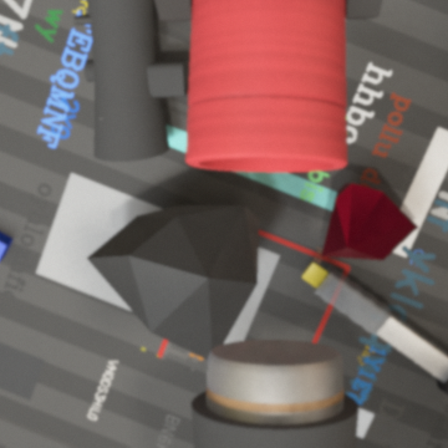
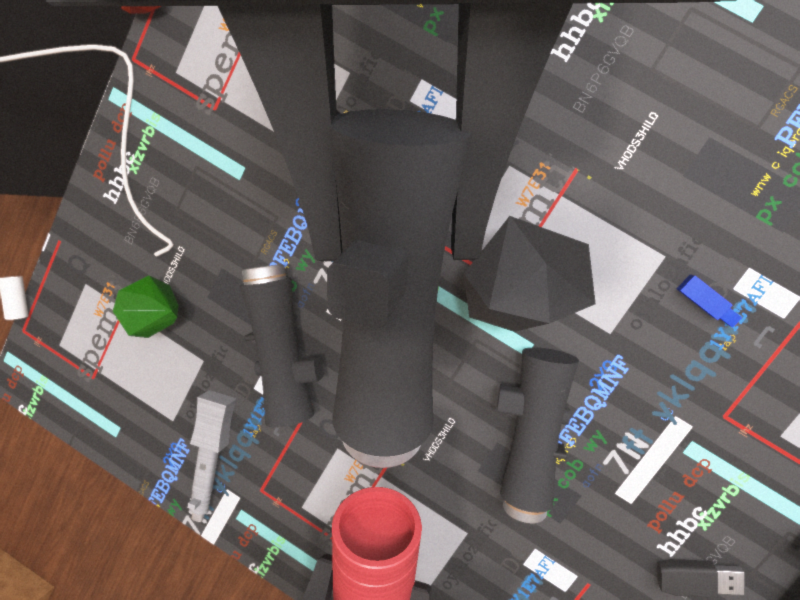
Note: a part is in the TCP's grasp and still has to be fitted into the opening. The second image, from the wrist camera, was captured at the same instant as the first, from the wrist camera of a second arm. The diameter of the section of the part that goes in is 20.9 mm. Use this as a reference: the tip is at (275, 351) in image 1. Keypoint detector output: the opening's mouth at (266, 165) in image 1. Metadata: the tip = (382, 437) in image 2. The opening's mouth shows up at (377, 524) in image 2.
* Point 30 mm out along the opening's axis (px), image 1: (263, 371)
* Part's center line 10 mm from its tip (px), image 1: (274, 421)
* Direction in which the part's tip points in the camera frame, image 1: [0.01, -0.98, 0.22]
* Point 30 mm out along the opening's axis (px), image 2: (381, 451)
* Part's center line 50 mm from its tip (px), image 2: (391, 269)
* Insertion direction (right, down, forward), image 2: [-0.06, 0.84, 0.54]
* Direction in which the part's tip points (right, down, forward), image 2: [-0.06, 0.85, 0.53]
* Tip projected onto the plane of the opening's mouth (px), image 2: (377, 504)
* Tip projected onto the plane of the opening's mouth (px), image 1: (277, 169)
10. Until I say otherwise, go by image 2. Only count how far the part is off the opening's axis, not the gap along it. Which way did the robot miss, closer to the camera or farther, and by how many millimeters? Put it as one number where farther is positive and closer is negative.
+6.3 mm
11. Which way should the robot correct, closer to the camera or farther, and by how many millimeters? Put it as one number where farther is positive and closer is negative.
-6.3 mm
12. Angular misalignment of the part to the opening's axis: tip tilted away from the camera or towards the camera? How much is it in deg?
Towards, 1°
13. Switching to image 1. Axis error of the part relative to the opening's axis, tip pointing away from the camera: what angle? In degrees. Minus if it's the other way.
-1
